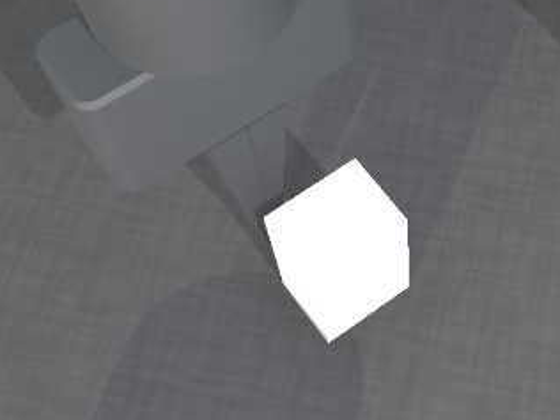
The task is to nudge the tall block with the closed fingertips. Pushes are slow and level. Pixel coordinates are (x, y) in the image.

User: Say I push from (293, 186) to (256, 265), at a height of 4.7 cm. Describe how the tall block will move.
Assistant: It slides, and turns counterclockwise by about 25° (seen from above).

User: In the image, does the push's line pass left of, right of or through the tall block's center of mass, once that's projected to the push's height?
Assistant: Left of it
